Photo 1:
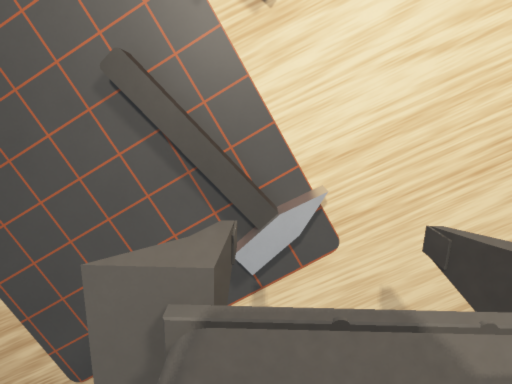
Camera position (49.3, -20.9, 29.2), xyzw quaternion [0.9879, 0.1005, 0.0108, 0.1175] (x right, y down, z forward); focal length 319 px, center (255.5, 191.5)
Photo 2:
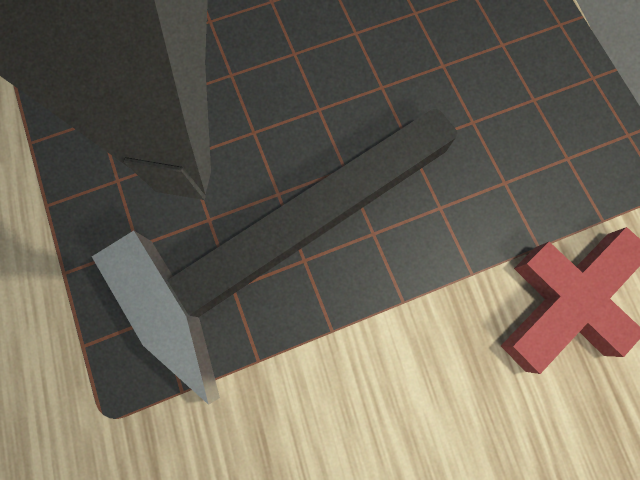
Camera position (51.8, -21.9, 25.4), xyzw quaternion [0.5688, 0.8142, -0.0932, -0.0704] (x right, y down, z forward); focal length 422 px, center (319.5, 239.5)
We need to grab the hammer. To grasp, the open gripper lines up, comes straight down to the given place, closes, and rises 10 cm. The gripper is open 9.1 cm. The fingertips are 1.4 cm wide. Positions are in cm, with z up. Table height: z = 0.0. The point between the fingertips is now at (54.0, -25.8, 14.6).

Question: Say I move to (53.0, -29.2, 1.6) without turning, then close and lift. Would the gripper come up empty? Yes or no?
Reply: Yes
